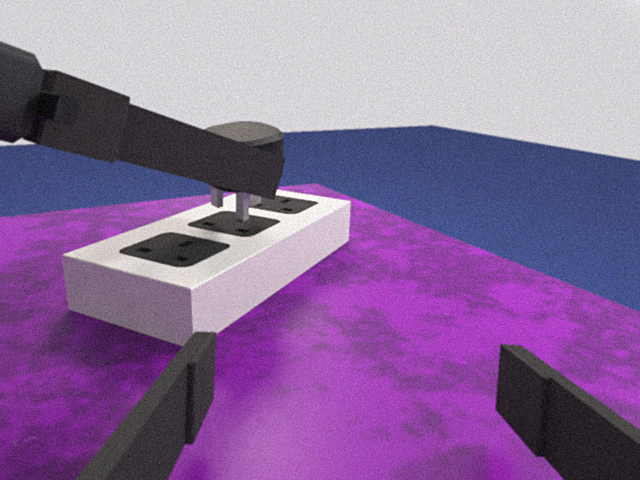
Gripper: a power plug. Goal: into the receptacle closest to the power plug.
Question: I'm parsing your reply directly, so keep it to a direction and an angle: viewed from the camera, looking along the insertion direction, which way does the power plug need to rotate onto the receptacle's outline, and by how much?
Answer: counterclockwise 16.2°
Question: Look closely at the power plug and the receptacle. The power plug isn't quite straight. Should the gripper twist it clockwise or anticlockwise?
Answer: anticlockwise
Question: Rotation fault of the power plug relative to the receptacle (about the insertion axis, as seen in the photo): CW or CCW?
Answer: CW
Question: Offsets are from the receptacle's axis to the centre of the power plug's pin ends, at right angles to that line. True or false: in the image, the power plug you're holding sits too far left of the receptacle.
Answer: False
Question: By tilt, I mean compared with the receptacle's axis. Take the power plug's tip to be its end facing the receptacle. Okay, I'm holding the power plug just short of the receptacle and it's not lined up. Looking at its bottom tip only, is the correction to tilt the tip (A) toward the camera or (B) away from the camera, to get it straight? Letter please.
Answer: A
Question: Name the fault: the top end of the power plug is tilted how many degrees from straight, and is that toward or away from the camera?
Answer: 8.5 degrees toward the camera
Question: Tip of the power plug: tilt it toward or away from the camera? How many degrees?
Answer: Toward, 8.5°
